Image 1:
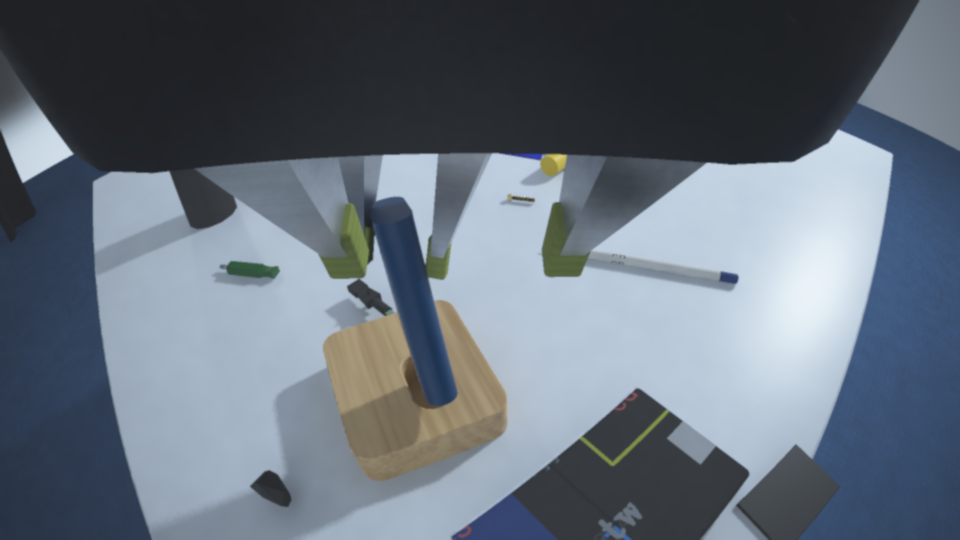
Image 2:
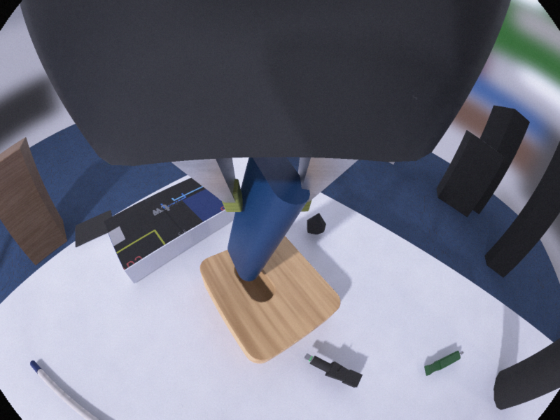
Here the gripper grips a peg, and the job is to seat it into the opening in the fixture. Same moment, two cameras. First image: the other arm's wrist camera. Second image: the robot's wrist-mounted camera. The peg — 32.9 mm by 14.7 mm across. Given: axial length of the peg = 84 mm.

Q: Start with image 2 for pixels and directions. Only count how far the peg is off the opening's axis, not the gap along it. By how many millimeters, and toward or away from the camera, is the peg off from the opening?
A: 9 mm away from the camera.
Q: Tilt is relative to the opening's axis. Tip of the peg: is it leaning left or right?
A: Left.
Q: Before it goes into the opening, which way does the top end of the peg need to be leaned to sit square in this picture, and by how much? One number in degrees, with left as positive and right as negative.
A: 8.8°
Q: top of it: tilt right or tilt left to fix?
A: left
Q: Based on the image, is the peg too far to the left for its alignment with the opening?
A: Yes
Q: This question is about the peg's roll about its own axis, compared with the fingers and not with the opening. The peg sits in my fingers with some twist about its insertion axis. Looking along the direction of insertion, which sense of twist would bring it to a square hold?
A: Clockwise
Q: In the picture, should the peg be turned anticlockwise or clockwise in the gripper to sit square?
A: clockwise
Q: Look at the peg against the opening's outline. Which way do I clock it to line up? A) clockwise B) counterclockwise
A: B
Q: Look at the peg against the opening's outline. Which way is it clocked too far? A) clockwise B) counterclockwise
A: A
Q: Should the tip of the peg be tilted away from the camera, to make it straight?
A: No
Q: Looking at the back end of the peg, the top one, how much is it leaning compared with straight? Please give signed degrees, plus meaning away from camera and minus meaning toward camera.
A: -10.5°
